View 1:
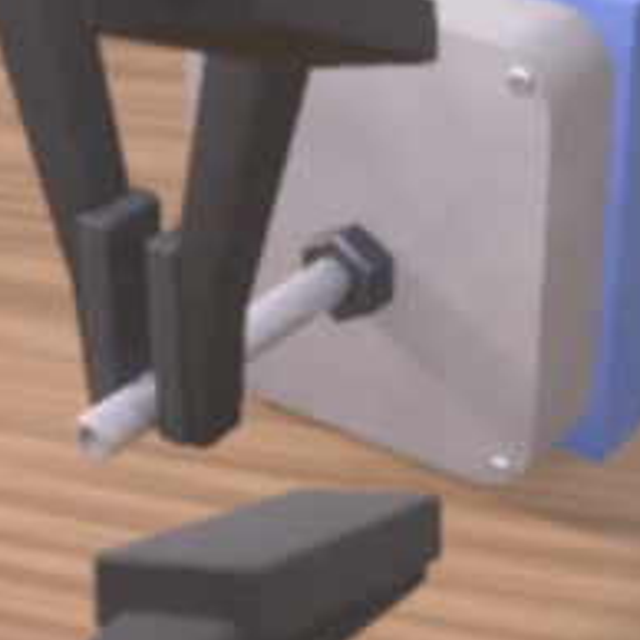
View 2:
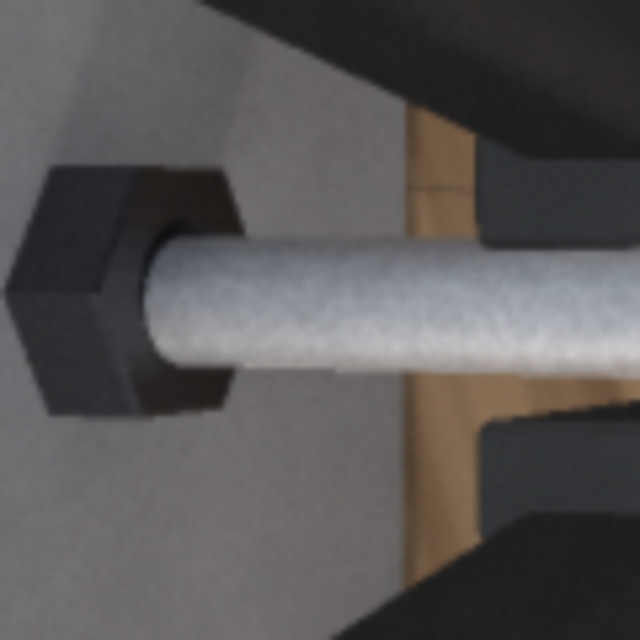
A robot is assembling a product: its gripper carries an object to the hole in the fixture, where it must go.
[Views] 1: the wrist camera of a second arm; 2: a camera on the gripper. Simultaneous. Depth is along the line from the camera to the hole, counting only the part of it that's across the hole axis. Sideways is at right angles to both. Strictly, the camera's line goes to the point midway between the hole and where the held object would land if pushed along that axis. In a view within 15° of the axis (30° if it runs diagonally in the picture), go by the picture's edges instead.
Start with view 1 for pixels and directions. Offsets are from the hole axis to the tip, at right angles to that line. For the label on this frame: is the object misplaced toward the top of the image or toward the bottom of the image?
Top
